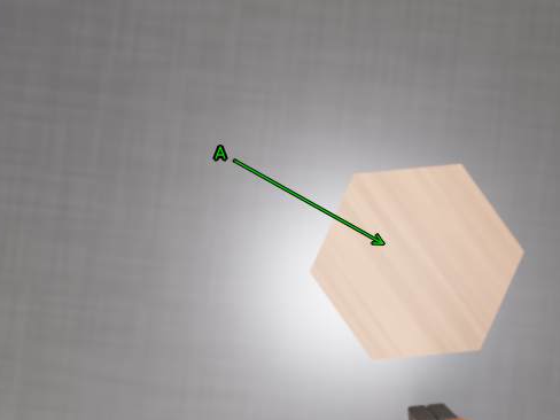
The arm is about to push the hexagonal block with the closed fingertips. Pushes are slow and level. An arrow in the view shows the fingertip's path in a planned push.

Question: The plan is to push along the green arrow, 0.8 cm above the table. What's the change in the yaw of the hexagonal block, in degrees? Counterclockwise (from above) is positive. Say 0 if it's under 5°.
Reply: 0
